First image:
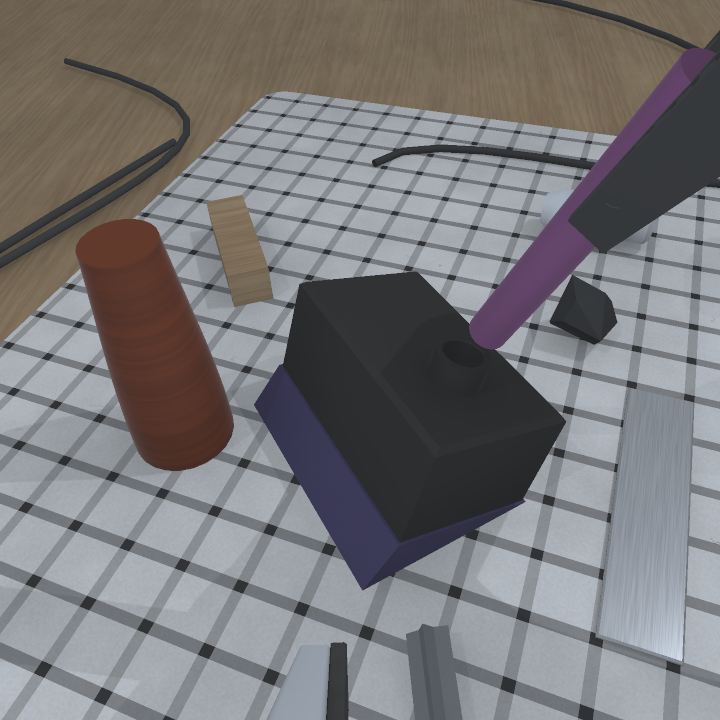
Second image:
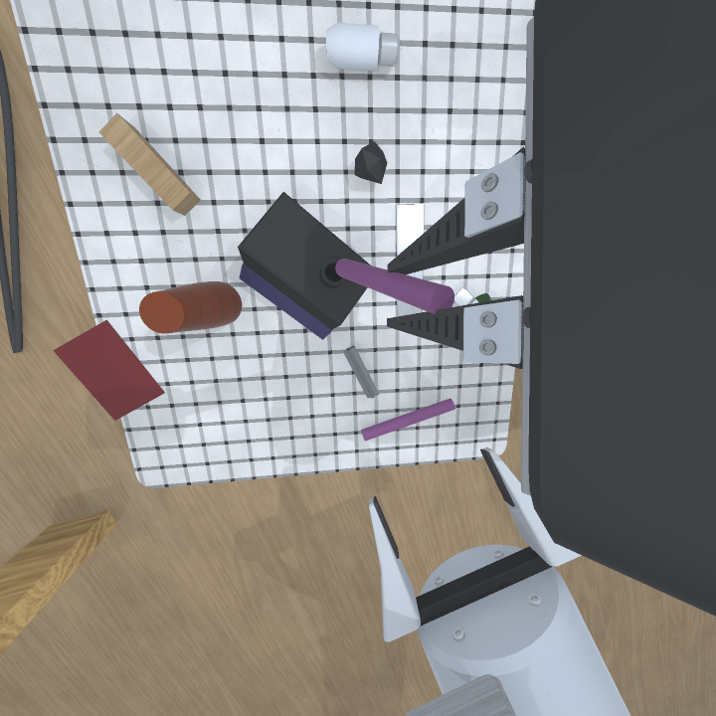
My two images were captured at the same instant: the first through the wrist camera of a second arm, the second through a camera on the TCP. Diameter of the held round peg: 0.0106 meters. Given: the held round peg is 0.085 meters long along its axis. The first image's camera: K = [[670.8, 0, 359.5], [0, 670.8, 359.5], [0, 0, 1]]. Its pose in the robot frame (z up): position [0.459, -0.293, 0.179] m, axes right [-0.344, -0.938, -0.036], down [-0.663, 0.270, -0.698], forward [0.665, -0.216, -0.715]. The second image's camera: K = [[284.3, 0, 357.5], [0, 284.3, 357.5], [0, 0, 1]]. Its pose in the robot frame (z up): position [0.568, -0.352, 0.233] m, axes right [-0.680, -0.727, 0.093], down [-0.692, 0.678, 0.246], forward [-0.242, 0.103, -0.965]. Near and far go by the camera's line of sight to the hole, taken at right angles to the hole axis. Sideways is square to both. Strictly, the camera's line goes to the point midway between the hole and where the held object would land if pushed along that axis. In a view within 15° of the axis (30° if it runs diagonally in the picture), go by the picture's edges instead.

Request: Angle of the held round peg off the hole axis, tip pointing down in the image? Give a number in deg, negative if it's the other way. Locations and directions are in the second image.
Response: -23
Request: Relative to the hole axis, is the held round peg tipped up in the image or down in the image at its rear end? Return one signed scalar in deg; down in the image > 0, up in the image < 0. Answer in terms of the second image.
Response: 23
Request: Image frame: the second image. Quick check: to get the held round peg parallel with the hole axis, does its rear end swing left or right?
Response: left
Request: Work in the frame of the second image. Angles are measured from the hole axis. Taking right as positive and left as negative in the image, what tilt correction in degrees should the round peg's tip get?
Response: 12°
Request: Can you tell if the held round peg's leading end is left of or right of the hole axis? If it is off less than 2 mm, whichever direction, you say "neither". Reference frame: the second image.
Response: right
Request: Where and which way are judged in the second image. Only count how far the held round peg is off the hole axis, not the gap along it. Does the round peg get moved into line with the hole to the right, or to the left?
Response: left
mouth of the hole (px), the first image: (463, 352)
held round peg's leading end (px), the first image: (488, 331)
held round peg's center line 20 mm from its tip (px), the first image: (521, 292)
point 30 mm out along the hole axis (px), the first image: (502, 257)
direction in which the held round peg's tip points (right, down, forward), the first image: [-0.23, 0.42, 0.88]
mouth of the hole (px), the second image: (334, 272)
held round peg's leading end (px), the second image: (343, 267)
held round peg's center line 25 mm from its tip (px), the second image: (363, 274)
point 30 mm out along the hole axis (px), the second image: (345, 255)
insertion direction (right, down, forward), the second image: [-0.27, 0.00, 0.96]
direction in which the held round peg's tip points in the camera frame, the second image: [-0.45, -0.39, 0.80]
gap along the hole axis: 9.1 mm
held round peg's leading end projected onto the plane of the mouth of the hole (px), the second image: (340, 272)
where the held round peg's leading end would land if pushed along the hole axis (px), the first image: (476, 358)
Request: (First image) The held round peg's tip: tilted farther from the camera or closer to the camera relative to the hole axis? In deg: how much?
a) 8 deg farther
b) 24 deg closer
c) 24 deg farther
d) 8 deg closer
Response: c
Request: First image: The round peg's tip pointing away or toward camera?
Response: away
